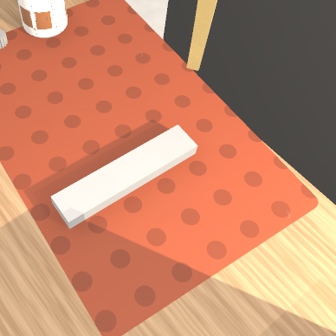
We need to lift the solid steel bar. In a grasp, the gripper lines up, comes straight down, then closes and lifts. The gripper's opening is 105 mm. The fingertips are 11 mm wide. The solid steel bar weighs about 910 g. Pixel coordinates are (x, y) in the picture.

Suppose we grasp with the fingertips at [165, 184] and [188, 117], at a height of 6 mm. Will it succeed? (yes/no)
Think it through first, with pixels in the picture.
Way in: clear.
The fingers overlap it by 11 mm from their tips.
They meet a corner or a slope.
That's too steep for friction to hold.
Answer: no
